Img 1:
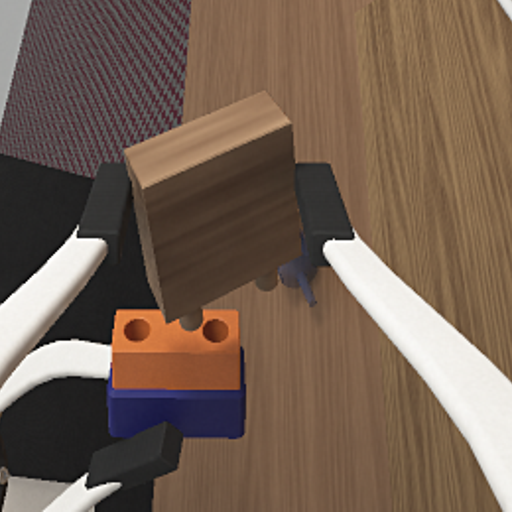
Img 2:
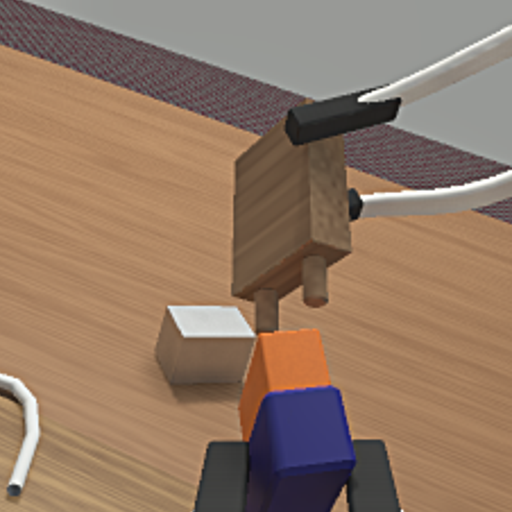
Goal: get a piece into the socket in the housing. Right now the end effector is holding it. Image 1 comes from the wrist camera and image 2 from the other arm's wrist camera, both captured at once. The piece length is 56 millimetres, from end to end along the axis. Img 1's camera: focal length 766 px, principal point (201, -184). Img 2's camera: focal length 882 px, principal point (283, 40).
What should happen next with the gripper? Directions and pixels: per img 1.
Swing the piece's back end 6° to the right and 9° away from the viewer, pivoting on its leading end. Roll it 25° clockwise, as seen from its back end. Move the piece 14.1 mm to the left and 9.6 mm away from the viewer. Then push it straight in.
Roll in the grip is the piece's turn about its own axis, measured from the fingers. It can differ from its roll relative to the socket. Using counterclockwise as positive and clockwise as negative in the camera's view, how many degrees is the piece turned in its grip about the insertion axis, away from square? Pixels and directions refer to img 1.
+25°
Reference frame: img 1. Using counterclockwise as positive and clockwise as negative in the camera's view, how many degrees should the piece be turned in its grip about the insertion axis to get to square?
-25°
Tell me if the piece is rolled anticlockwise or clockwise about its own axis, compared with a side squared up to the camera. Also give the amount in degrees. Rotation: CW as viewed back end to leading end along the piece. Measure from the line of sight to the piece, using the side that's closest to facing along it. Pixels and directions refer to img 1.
19° anticlockwise
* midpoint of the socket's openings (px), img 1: (176, 329)
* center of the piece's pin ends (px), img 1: (229, 301)
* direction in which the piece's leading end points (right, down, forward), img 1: [0.10, 0.92, 0.38]
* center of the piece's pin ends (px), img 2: (290, 319)
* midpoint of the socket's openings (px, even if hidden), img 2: (276, 369)
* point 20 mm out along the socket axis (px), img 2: (261, 289)
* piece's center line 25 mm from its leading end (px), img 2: (288, 230)
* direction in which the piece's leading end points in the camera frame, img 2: [0.02, 0.75, -0.66]
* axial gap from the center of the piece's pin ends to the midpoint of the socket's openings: 19.3 mm
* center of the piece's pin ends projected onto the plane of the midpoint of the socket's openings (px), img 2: (305, 394)
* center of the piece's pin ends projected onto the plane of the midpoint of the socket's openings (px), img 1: (229, 361)
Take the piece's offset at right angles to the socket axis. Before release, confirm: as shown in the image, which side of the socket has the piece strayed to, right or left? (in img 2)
Right
